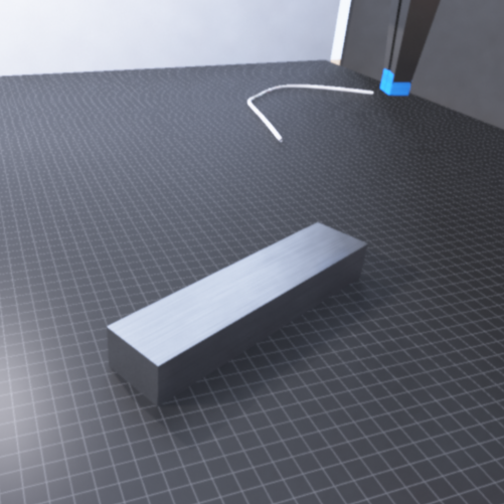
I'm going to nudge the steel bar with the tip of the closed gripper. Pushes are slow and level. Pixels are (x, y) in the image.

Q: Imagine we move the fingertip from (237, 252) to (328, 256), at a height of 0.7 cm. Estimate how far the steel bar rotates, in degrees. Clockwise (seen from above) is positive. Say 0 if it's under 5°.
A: 13
